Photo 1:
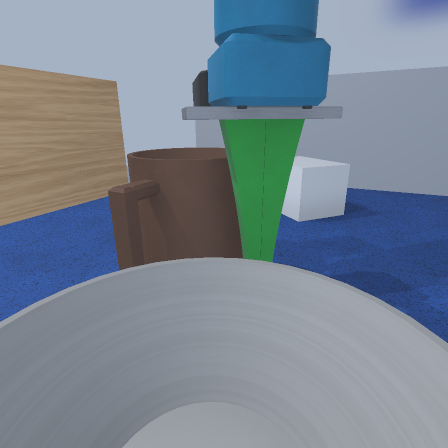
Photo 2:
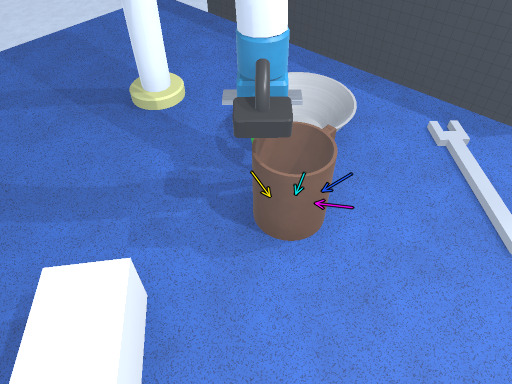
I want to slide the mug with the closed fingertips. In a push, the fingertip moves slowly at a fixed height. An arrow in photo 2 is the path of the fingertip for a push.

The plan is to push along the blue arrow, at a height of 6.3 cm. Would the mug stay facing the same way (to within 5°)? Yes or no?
No
